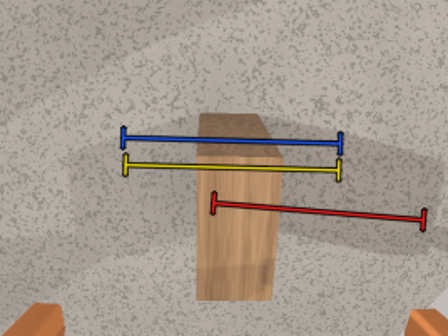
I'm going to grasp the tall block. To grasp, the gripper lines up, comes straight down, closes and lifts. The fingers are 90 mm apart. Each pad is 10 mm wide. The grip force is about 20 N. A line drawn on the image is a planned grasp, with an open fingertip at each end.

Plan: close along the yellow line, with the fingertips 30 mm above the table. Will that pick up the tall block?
Yes
